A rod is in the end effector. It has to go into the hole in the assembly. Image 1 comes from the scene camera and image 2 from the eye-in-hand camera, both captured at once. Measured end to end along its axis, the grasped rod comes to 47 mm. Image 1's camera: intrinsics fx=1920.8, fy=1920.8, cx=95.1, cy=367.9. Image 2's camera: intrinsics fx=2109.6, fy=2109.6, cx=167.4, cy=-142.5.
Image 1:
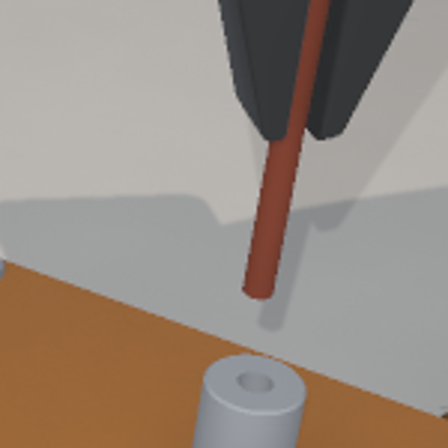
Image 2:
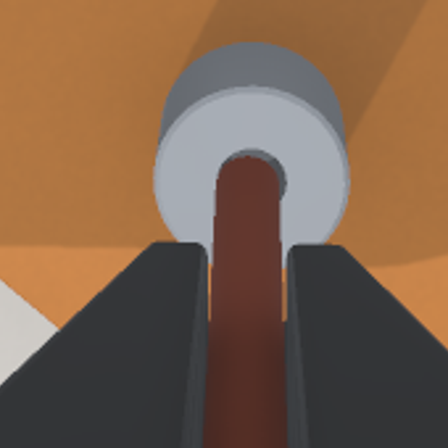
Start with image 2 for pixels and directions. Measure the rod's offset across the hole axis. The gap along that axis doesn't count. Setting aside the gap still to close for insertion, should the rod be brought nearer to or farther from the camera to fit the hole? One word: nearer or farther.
farther
